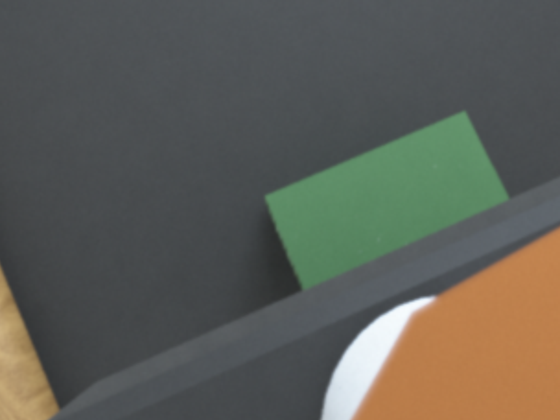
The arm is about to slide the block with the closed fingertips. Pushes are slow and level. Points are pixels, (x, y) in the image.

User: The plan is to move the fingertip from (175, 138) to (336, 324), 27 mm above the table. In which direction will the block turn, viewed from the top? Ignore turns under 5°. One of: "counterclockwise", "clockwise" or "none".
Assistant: counterclockwise
